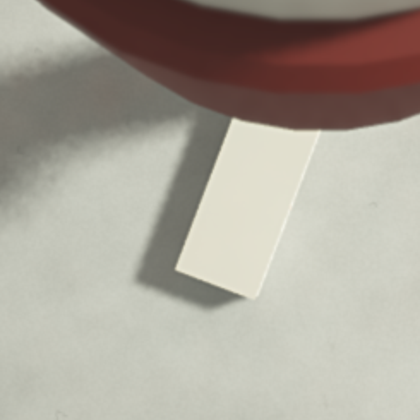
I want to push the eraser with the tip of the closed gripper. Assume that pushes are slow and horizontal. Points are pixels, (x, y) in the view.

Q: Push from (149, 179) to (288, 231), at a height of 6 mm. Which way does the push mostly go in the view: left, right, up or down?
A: right

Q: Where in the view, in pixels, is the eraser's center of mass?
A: (254, 185)

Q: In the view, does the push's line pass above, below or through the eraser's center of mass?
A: Below it

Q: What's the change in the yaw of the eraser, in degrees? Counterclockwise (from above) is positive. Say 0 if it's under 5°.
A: 58
